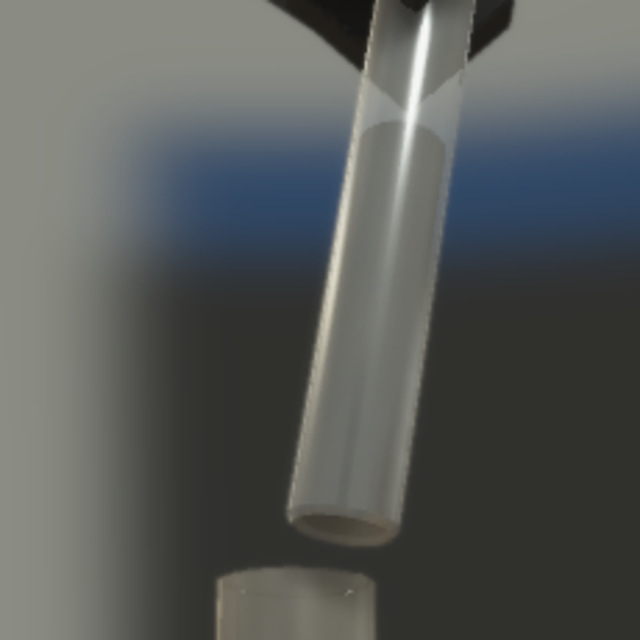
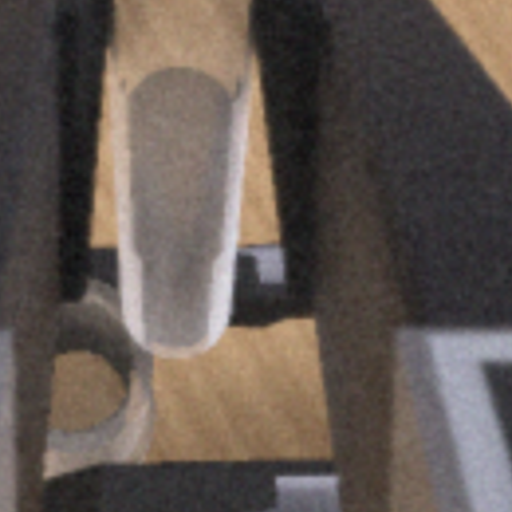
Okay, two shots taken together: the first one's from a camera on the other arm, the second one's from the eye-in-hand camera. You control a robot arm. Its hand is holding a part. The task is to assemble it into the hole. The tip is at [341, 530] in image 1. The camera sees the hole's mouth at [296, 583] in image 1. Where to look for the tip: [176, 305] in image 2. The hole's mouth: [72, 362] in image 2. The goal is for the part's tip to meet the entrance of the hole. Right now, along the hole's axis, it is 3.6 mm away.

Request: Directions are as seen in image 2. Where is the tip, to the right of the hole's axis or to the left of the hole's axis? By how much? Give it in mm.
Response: 11.7 mm right
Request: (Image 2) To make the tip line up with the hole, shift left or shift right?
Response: Left
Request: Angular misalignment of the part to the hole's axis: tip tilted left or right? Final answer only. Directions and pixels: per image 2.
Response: Right
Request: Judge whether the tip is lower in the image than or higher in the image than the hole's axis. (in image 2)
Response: Higher
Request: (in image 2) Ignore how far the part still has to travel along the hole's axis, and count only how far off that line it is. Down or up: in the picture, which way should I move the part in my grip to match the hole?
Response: down
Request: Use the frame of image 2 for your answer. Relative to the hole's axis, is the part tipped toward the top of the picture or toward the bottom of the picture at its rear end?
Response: Up
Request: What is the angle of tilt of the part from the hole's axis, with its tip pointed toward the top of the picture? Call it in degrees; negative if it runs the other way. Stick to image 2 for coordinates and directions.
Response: -9
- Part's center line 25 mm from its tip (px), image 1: [374, 325]
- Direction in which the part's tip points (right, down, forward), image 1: [-0.16, 0.95, -0.25]
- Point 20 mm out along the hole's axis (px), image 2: [69, 332]
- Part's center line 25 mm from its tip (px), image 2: [177, 220]
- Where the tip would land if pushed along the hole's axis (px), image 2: [174, 310]
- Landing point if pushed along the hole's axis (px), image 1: [341, 562]
